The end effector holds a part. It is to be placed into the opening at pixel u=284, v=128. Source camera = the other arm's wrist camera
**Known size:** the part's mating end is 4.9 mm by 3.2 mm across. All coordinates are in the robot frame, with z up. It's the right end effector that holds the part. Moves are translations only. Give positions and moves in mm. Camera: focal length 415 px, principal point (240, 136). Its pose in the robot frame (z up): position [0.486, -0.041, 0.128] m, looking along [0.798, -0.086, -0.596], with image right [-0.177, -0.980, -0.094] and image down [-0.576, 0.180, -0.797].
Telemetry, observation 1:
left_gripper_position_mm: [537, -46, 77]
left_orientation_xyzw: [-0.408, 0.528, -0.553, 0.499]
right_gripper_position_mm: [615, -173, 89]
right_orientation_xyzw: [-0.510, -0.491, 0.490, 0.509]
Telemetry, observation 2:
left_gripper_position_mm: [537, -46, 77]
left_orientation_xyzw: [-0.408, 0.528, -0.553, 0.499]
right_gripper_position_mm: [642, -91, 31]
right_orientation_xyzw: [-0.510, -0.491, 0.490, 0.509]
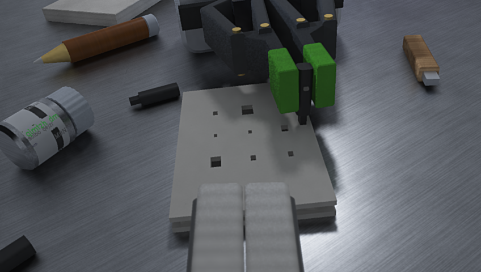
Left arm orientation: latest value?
[-0.408, 0.528, -0.553, 0.499]
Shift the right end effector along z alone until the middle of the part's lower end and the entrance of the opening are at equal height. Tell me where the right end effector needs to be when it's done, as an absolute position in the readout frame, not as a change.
[642, -91, 31]
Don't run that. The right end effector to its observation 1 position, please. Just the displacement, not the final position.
[-27, -82, 58]
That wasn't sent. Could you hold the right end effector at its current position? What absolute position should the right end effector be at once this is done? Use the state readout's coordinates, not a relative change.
[642, -91, 31]
